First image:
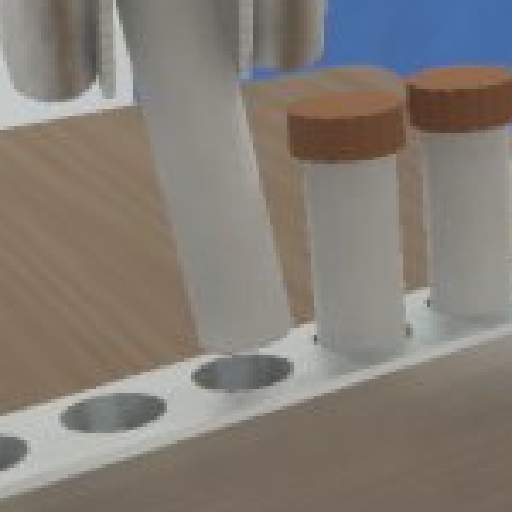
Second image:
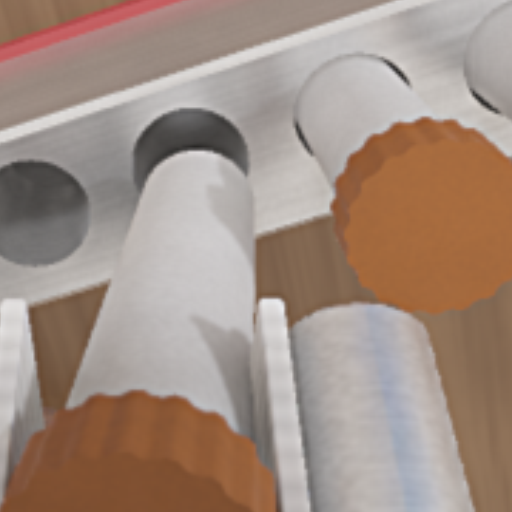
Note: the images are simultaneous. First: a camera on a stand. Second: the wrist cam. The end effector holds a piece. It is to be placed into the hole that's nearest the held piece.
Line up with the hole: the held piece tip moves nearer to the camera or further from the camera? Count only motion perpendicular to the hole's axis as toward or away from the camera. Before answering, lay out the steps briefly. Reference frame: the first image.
The first image: tip at [247, 338], hole at [242, 372]
The second image: tip at [198, 202], hole at [190, 164]
Let g be the gap along the axis, d the offset away from the first image's camera, and s the offset to the right in the first image
s ≈ 1.5 mm
In the first image it looks 6.0 mm out along the axis: 0.94 g + 0.35 d = 6.0
In the second image it looks 5.8 mm out along the axis: 0.35 g - 0.88 d + 0.31 s = 5.8
Solving: g = 7.5 mm, d = -3.1 mm
=> further
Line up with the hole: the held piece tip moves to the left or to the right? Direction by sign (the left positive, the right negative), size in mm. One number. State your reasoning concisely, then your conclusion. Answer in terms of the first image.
Tip at [247, 338], hole at [242, 372]
Gap along the axis ≈ 7.5 mm
Pushed straight in, it lands at [251, 377]
Its miss has a component of 8.5 px to the right
Scale that way ≈ 5.56 px/mm
Offset = 8.5 / 5.56 = 1.5 mm
=> 1.5
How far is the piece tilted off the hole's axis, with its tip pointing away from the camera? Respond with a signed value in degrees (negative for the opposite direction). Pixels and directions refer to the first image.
-1
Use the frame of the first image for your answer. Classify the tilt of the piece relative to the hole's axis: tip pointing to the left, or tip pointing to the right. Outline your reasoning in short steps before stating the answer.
Tip at [247, 338]
50 mm back along its center line: [182, 62]
If it were straight, that would be at [218, 58]
The difference has a component of 37.1 px to the left
At about 5.96 px/mm, that's 37.1 / 5.96 = 6.2 mm
Its rear end leans asin(6.2 / 50) = 7° that way, so its tip points to the right
=> right
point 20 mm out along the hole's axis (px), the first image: [231, 267]
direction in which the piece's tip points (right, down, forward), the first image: [0.20, 0.91, 0.37]
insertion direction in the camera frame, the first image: [0.08, 0.92, 0.39]
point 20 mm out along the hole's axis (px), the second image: [197, 215]
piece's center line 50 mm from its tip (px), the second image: [168, 370]
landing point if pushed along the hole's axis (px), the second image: [195, 183]
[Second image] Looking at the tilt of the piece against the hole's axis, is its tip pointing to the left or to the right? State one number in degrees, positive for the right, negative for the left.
6
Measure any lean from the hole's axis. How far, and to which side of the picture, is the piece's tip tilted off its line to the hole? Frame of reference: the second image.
6° to the right
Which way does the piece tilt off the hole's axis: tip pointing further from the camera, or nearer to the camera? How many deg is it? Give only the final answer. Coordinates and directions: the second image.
further, 4°
